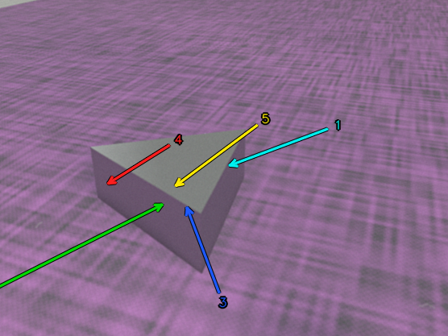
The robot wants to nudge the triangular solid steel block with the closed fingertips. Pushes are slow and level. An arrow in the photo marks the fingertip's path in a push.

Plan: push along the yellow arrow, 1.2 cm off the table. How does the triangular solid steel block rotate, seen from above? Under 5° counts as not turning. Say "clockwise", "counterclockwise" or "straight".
clockwise
